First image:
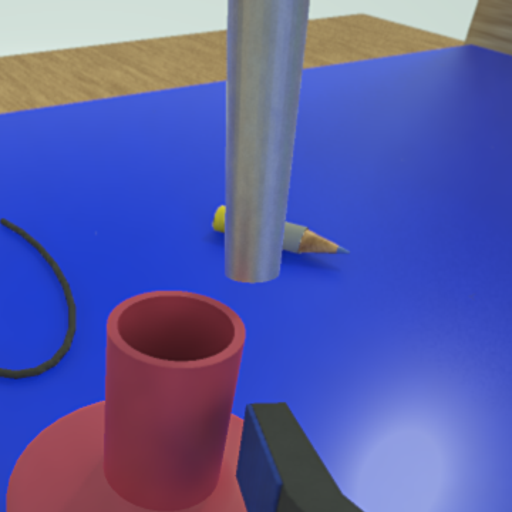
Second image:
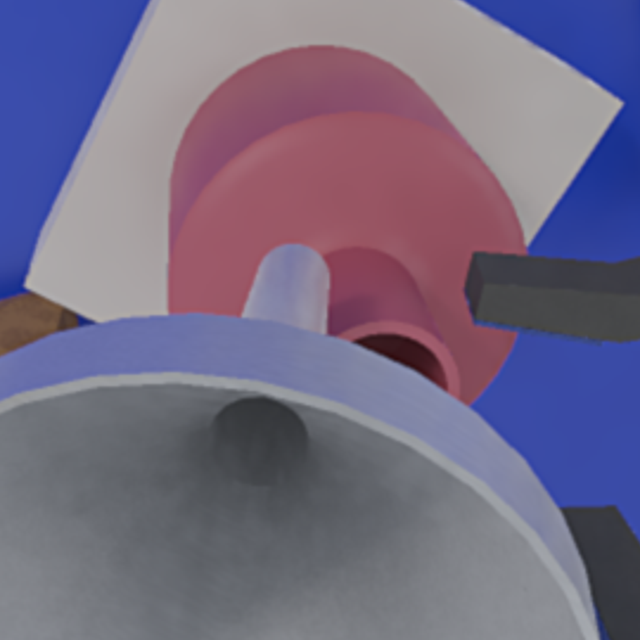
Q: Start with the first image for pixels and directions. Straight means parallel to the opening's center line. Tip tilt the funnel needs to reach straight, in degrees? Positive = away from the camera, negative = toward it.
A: +7.4°

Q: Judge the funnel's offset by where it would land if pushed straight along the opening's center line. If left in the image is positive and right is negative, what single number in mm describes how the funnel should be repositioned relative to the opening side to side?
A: +13 mm

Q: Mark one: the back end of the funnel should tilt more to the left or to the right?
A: right

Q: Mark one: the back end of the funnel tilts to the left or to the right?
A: left

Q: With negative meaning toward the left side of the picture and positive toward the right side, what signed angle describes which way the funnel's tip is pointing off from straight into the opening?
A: +5.8°

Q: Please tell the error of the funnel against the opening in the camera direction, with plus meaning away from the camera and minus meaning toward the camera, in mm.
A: +21 mm

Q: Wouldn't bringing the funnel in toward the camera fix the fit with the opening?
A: Yes
